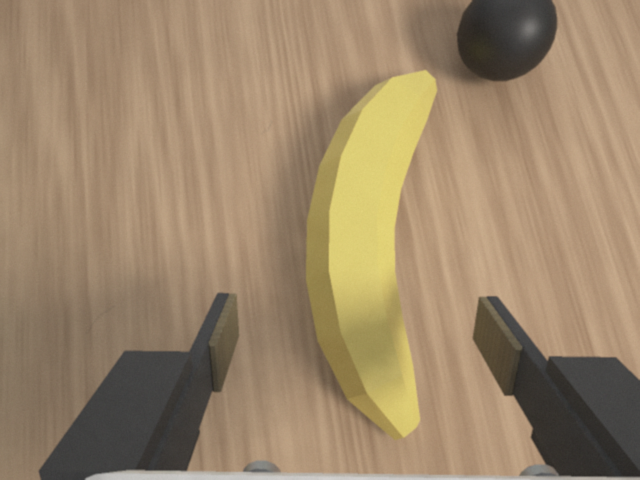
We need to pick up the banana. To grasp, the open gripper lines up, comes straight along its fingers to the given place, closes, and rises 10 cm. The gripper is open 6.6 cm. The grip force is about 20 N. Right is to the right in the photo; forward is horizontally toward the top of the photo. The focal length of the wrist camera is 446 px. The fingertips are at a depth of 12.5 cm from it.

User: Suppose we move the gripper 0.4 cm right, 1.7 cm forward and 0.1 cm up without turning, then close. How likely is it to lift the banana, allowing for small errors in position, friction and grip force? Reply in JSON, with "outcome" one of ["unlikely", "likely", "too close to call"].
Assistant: {"outcome": "unlikely"}
